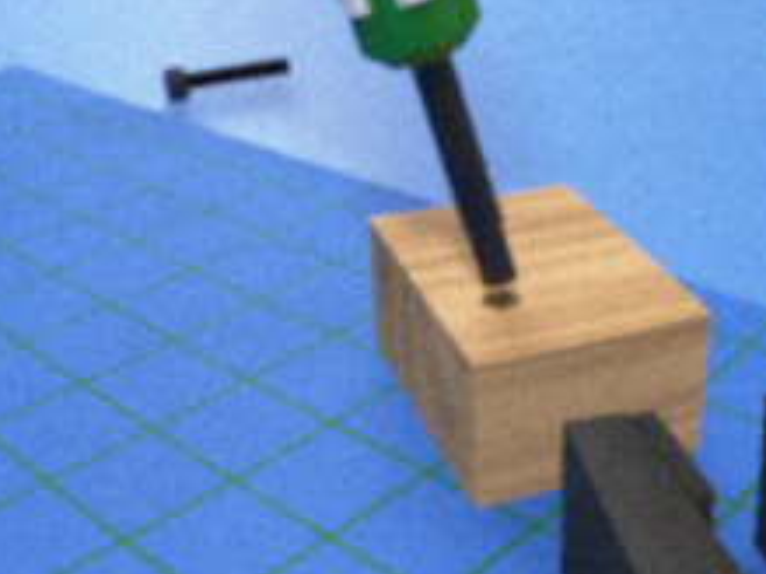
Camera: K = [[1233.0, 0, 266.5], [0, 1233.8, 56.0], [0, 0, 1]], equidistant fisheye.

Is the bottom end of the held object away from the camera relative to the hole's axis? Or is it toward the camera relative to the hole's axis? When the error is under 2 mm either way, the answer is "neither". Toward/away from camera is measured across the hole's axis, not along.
neither
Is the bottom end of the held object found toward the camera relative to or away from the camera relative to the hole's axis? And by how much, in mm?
away, 1.1 mm
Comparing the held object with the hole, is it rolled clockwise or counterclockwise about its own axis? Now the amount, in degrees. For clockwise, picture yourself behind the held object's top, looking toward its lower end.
Can't tell exactly from this view: somewhere between 1 degree clockwise and 39 degrees counterclockwise. I'd look again from closer, or from another side.
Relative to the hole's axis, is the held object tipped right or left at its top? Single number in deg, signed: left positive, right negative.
+15
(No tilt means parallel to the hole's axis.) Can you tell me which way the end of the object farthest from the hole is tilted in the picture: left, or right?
Left
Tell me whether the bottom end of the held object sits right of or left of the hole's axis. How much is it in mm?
left, 0.1 mm
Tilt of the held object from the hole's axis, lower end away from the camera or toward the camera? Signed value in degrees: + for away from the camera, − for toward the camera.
0
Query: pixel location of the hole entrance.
(501, 300)
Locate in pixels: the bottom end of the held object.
(500, 279)
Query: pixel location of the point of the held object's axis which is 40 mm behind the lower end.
(426, 48)
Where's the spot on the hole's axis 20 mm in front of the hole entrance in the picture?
(500, 185)
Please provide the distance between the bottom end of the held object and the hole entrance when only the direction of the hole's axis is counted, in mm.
3.3 mm
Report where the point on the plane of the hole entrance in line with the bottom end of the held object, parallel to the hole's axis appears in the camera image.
(500, 297)
